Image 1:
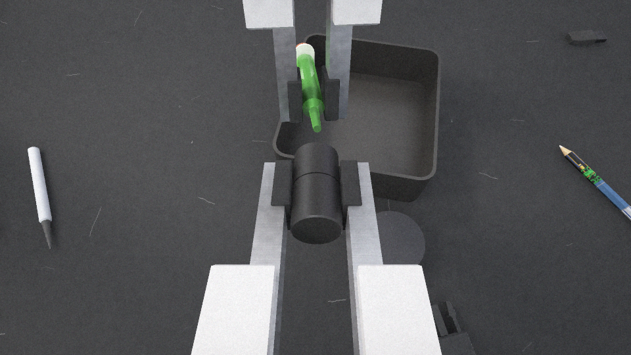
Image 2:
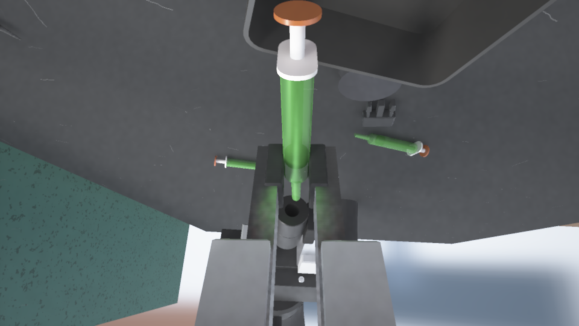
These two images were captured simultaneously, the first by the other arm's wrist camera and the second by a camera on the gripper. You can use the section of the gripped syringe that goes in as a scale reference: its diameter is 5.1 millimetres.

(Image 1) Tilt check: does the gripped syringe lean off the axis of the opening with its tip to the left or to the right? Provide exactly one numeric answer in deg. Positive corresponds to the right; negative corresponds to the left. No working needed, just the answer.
+6

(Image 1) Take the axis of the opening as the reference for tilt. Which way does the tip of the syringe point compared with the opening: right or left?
Right

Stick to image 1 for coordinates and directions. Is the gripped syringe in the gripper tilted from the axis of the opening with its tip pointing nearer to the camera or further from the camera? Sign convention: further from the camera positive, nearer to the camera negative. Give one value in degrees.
-7

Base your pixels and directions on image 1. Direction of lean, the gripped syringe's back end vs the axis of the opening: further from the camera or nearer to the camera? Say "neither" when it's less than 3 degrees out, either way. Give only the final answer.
further
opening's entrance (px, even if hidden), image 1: (316, 157)
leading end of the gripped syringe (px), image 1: (317, 128)
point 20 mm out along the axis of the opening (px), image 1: (316, 130)
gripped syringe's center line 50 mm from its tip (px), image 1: (308, 83)
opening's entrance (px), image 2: (292, 210)
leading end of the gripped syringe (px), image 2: (296, 197)
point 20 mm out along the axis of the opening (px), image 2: (295, 194)
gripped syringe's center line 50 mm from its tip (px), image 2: (296, 129)
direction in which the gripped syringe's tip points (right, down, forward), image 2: [0.01, 0.66, 0.75]
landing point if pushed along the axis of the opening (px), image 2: (292, 212)
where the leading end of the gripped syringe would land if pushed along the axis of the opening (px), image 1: (317, 155)

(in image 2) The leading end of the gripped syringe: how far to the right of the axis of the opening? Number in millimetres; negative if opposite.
+1

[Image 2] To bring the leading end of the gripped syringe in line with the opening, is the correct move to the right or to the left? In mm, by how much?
left, 1 mm
